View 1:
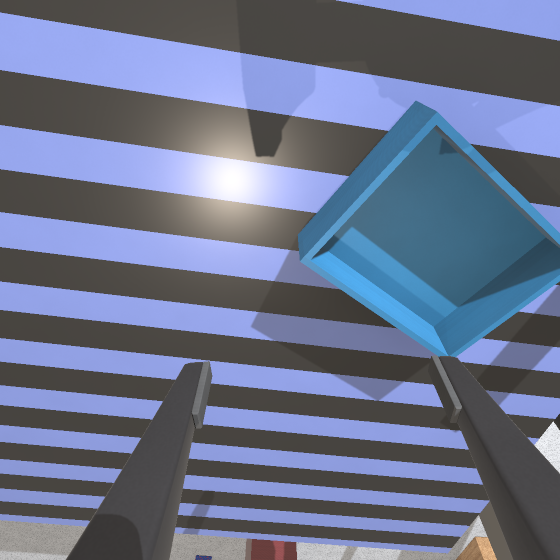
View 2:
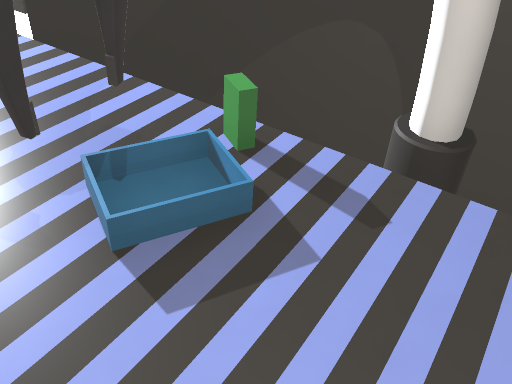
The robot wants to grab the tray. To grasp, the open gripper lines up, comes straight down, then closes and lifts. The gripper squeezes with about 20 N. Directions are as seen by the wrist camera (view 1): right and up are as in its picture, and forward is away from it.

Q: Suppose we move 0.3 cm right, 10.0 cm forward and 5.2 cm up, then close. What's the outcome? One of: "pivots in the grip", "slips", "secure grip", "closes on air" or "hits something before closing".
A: secure grip
